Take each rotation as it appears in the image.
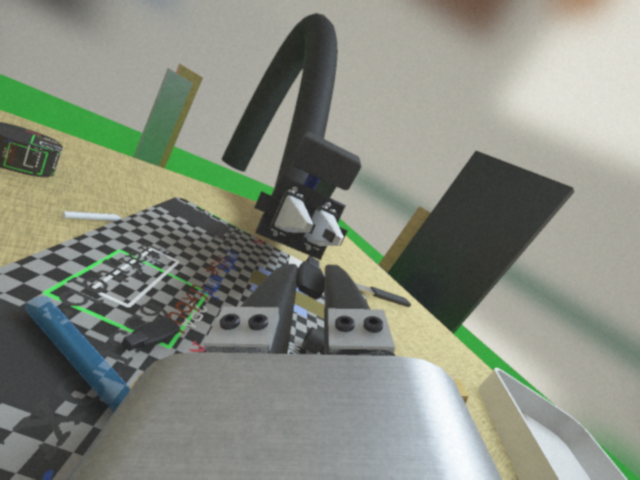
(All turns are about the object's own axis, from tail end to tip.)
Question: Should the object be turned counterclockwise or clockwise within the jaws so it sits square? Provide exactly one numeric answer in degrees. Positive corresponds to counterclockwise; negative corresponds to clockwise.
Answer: +30
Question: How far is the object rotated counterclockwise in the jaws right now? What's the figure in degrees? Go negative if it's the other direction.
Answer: -30
